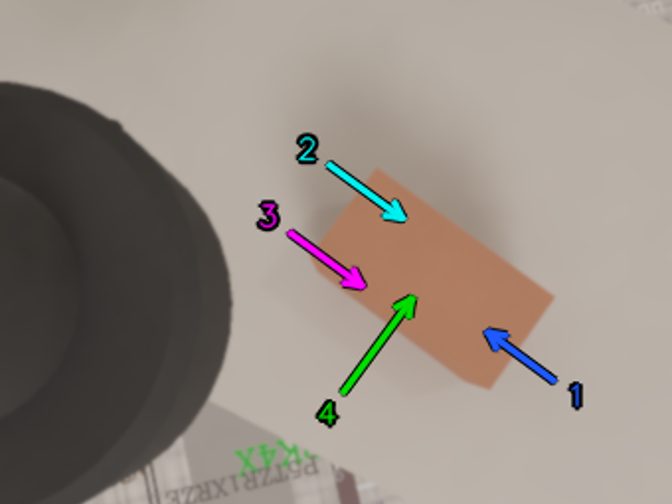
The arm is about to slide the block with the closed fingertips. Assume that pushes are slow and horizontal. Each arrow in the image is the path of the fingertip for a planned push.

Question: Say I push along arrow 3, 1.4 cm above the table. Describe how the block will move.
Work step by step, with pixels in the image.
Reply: The push goes from (290, 233) to (361, 285).
In the image, it goes mostly right.
The center of mass is at (424, 283). Projected to the push's height, it's at (421, 286).
The push's line passes below the center of mass.
Pushing right, below the center of mass, turns it counterclockwise.
Answer: It slides, and turns counterclockwise by about 25° (seen from above).
